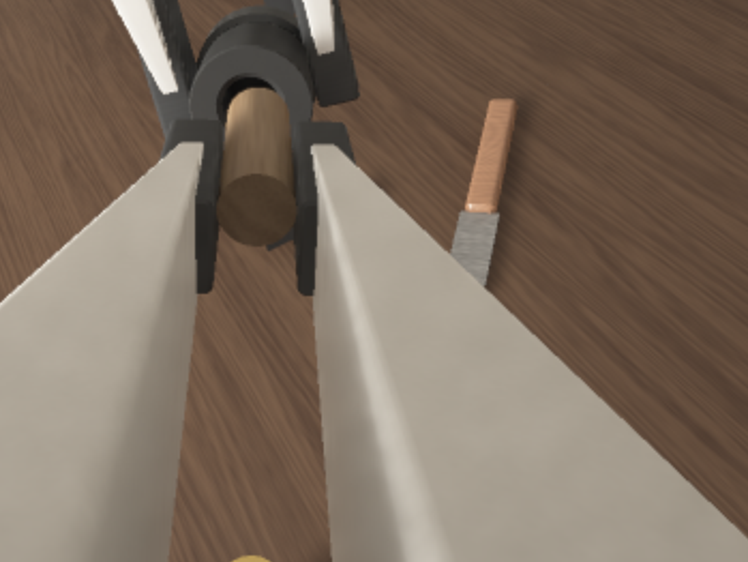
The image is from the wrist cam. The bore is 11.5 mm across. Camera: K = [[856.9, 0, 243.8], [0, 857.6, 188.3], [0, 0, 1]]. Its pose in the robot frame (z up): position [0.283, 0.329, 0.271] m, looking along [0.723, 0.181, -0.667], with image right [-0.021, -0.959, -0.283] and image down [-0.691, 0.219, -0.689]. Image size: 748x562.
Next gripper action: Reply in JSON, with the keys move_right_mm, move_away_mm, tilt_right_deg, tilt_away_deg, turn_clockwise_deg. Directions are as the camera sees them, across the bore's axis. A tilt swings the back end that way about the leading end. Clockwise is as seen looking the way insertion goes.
{"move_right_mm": -1.8, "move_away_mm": 2.5, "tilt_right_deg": -3, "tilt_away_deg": 0, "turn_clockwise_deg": 0}
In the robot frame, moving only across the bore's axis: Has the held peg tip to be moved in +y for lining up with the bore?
Yes
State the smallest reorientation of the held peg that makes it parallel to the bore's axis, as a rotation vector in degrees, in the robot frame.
[-1, 1, -3]
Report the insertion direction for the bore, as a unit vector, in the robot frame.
[0.93, 0.00, -0.36]
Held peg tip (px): (258, 117)
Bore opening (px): (250, 106)
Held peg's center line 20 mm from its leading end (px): (257, 158)
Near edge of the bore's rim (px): (256, 79)
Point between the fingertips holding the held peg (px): (257, 160)
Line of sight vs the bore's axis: 18.6°
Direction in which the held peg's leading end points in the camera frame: [0.02, -0.40, 0.91]
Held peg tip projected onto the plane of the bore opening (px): (262, 96)
